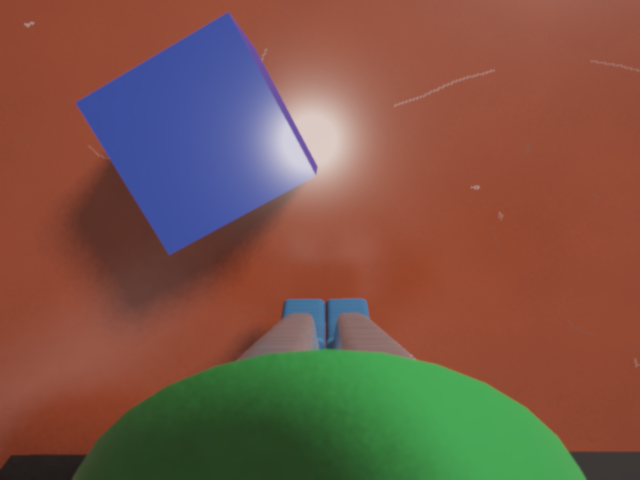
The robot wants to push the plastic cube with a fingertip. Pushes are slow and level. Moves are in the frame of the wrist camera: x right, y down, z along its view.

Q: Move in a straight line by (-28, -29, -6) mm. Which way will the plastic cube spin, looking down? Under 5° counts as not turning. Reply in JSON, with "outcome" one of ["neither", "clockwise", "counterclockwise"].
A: {"outcome": "clockwise"}

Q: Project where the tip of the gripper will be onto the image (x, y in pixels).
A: (209, 205)
